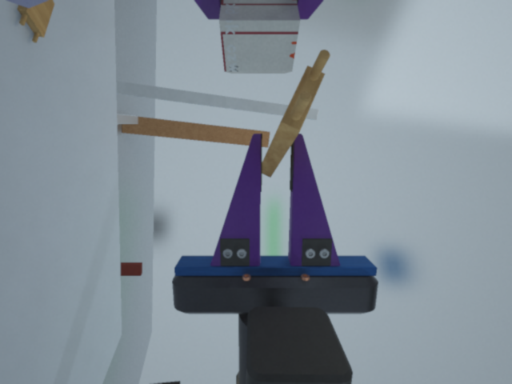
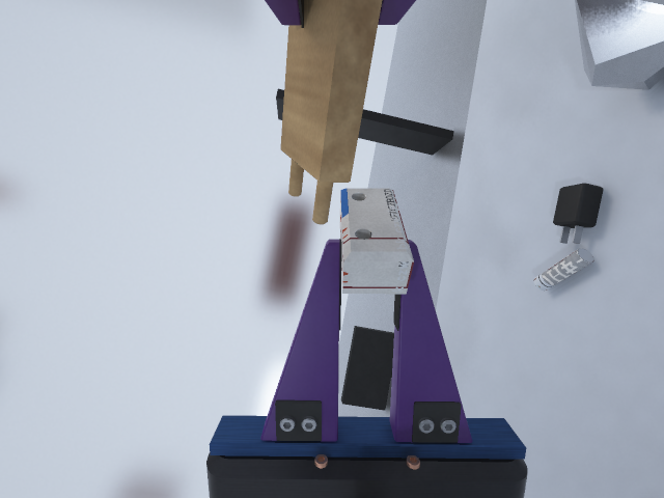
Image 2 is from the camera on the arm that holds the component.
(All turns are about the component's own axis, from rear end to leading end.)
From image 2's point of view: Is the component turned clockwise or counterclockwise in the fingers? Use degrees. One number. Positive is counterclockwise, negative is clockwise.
24
